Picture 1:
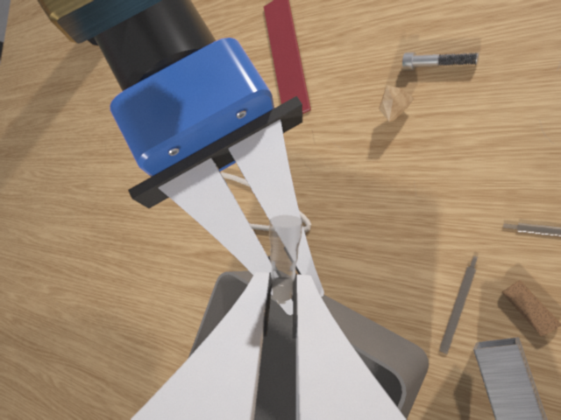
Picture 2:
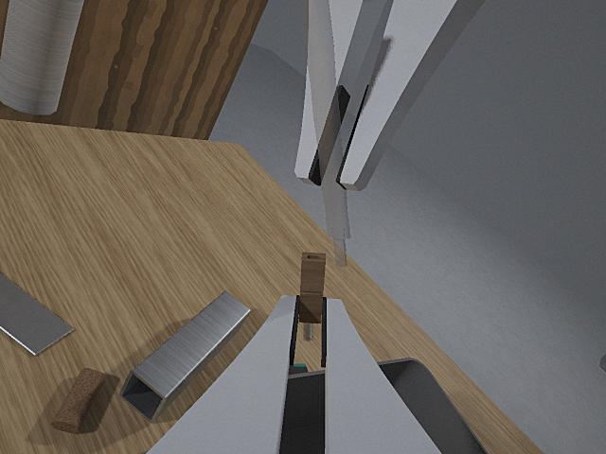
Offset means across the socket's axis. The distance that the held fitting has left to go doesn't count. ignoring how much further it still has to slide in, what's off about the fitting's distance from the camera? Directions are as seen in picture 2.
it's too close

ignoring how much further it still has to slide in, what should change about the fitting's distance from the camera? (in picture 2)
make it farther

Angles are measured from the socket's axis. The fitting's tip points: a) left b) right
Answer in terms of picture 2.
b

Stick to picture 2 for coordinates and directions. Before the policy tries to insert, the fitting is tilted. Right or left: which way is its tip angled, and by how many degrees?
Right, 10 degrees

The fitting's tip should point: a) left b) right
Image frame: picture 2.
a

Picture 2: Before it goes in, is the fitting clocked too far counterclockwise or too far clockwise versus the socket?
clockwise

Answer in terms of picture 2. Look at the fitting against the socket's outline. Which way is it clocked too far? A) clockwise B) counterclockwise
A

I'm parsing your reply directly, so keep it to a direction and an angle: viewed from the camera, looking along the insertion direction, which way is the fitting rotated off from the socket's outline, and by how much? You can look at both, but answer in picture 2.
clockwise 30°

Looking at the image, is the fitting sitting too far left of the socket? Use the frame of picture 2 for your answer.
No

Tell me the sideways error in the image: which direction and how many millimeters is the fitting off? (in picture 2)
Right, 8.3 mm
